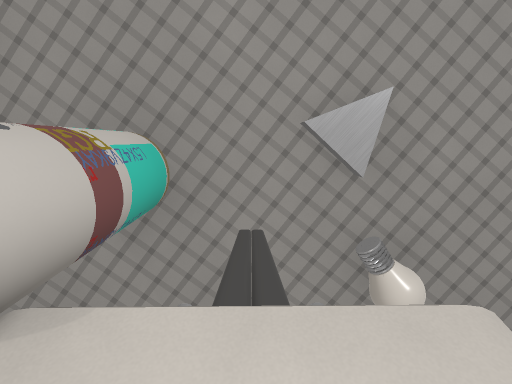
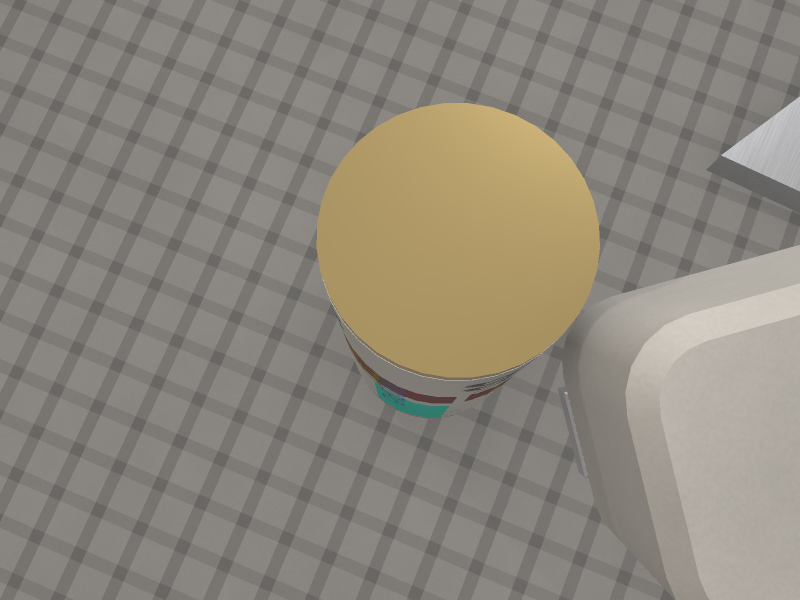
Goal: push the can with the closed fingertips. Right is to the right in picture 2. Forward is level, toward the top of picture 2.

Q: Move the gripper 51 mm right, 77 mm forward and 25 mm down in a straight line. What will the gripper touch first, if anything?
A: Nothing
